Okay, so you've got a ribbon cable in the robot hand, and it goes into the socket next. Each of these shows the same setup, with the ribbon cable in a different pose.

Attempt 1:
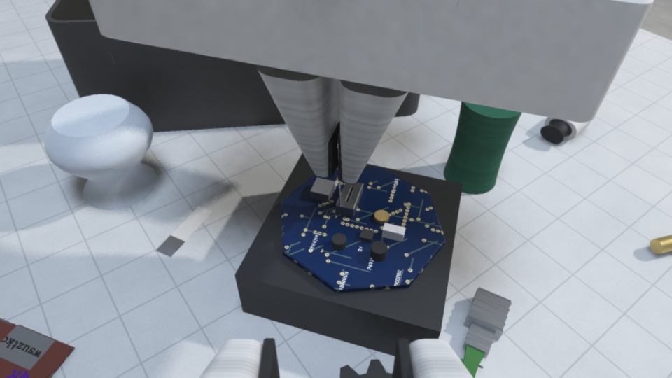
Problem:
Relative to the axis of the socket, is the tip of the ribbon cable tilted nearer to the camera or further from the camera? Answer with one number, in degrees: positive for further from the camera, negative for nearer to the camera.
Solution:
-2
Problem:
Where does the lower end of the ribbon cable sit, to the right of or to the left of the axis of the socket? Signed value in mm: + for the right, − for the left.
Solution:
-4.0
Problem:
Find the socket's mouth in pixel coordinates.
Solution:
[350, 193]
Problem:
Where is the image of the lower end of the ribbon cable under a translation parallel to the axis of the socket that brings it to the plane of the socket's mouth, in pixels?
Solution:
[339, 200]
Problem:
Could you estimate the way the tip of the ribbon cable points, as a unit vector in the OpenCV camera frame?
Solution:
[0.02, 0.74, 0.67]

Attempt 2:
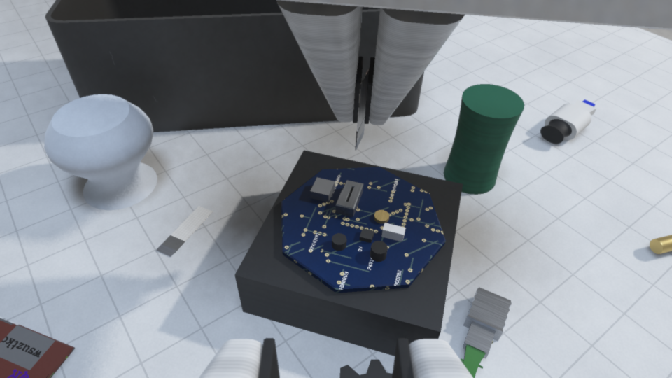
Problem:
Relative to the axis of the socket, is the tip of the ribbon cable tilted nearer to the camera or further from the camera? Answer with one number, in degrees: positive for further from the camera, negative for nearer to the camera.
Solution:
9
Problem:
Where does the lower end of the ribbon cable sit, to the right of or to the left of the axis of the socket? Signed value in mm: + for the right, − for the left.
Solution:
2.3
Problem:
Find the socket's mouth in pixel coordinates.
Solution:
[350, 193]
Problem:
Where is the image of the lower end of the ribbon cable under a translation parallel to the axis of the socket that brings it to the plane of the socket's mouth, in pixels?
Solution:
[355, 193]
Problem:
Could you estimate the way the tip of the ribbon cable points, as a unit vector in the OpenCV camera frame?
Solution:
[-0.02, 0.59, 0.81]

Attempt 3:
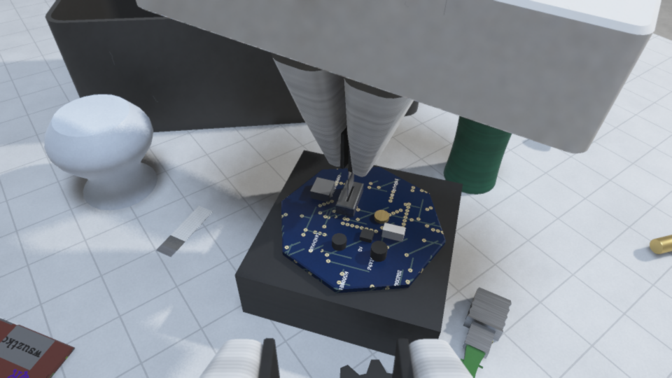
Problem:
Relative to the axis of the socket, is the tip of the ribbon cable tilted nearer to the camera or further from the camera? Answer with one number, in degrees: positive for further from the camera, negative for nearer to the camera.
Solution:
0
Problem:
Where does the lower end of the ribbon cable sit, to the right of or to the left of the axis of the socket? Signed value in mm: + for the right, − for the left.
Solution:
0.0
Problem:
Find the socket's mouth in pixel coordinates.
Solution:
[350, 193]
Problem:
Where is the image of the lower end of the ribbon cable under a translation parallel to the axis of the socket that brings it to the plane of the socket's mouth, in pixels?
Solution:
[350, 193]
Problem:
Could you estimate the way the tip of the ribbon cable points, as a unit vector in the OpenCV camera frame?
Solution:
[-0.02, 0.72, 0.70]

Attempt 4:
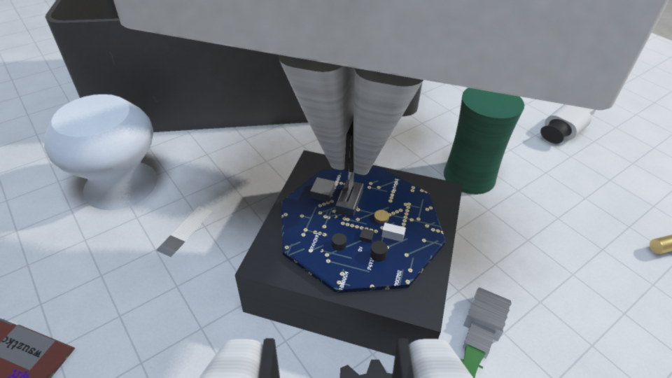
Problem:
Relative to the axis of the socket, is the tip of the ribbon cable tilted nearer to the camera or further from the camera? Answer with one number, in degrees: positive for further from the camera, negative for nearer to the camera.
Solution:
0
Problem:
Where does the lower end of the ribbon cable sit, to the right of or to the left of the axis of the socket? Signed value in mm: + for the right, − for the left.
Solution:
0.0
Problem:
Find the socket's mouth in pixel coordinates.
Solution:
[350, 193]
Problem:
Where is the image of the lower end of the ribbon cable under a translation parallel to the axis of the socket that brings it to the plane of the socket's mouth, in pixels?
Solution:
[350, 193]
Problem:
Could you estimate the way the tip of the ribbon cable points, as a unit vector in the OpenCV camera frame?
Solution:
[-0.02, 0.71, 0.70]
